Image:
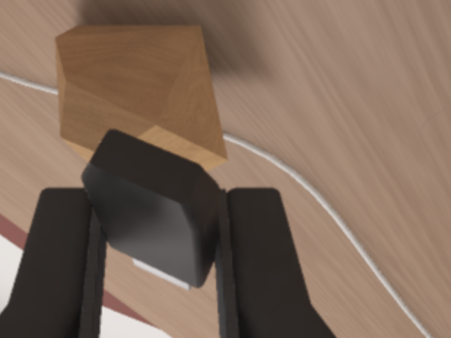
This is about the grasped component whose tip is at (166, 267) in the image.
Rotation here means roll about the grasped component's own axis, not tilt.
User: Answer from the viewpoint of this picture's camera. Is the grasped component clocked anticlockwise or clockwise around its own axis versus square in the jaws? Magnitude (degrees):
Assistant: 26° clockwise
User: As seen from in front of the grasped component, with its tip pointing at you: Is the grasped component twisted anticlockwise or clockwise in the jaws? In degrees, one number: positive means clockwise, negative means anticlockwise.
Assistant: -26
